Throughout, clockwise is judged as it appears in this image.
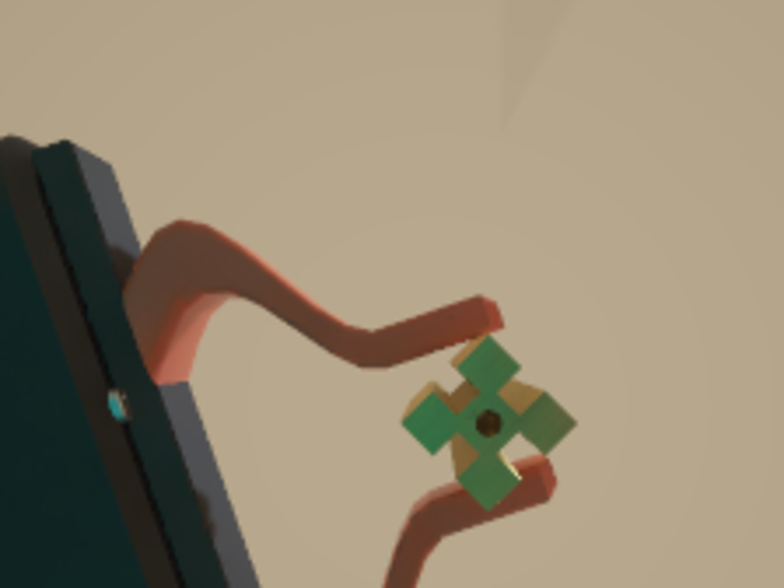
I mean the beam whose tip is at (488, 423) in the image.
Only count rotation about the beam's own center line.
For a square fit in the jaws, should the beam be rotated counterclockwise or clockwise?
Clockwise
